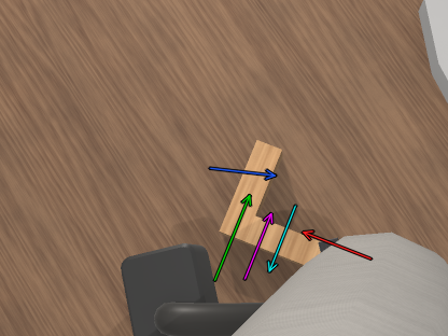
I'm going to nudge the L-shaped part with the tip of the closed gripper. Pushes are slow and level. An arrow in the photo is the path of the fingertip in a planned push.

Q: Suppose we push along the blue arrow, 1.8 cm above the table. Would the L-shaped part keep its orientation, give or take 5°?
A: No
